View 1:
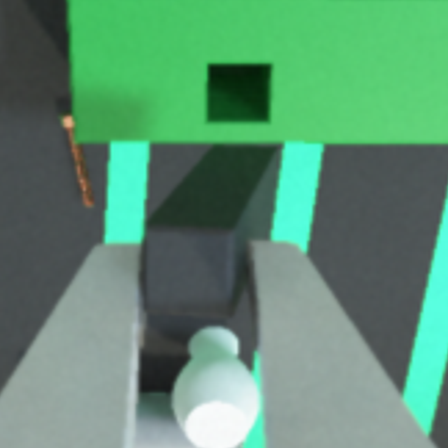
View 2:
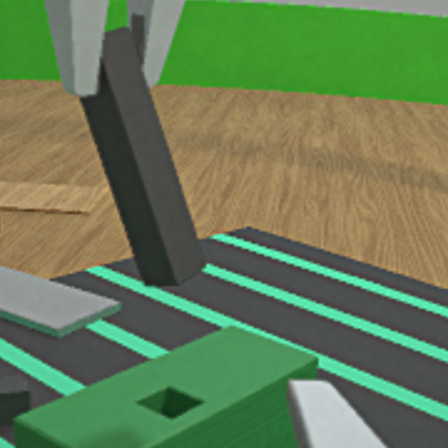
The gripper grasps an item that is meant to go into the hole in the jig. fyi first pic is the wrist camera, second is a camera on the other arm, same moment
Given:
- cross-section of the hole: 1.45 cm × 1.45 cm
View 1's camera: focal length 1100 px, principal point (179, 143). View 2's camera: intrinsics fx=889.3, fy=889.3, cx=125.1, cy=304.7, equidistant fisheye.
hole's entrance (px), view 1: (238, 93)
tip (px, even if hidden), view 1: (245, 176)
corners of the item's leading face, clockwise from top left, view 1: (218, 147), (274, 149), (273, 205), (217, 202)
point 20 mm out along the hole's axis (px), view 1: (242, 132)
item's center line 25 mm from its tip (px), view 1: (228, 204)
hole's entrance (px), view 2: (169, 401)
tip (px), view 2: (176, 278)
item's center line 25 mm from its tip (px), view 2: (147, 191)
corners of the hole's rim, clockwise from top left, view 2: (134, 401), (167, 385), (205, 401), (171, 418)
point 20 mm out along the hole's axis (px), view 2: (172, 338)
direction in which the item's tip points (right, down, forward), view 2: [0.32, 0.91, 0.27]
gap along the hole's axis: 38.0 mm
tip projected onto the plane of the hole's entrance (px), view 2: (171, 402)
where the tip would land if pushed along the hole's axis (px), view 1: (237, 97)

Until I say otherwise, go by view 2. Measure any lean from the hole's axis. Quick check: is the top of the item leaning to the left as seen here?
Yes.

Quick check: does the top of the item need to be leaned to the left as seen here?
No.

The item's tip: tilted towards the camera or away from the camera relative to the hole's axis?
towards

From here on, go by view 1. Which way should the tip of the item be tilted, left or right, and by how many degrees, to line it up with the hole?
Left, 8.0 degrees

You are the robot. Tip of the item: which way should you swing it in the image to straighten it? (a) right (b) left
b
